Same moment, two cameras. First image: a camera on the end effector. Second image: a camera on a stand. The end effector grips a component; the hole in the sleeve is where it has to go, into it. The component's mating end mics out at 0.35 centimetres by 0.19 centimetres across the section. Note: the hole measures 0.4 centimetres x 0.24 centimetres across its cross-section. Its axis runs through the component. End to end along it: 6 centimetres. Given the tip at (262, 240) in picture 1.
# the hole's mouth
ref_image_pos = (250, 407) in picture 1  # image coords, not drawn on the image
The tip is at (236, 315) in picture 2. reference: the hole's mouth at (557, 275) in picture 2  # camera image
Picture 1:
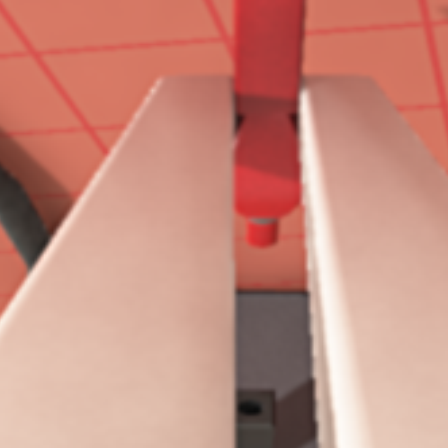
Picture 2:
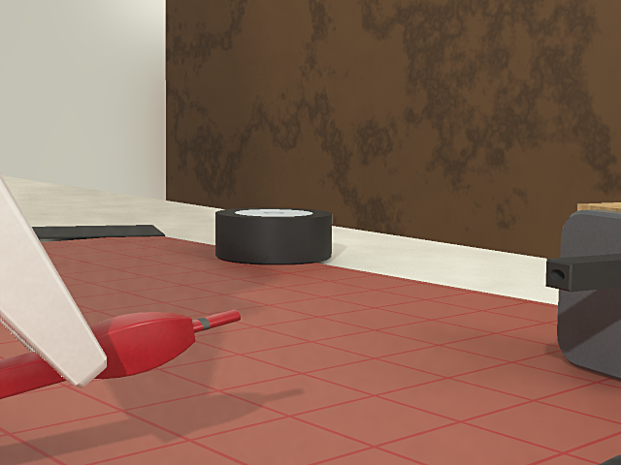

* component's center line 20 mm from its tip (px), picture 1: (265, 144)
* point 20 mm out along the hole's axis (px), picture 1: (253, 373)
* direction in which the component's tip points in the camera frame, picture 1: [0.00, 0.56, 0.83]
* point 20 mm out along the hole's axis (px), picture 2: (477, 282)
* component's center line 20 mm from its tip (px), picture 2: (120, 346)
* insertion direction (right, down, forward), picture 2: [0.87, -0.04, 0.49]
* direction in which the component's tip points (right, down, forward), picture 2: [0.86, -0.20, 0.47]
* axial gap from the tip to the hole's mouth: 69.8 mm
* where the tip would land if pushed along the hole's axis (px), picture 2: (557, 285)
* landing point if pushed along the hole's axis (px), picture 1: (250, 393)
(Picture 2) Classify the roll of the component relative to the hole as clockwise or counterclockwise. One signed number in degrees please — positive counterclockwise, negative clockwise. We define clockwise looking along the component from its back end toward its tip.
1
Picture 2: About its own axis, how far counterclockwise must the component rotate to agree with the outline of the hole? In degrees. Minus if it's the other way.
-1
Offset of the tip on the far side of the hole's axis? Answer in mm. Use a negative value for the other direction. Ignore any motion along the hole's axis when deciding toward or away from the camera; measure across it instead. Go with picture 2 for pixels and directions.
0.4
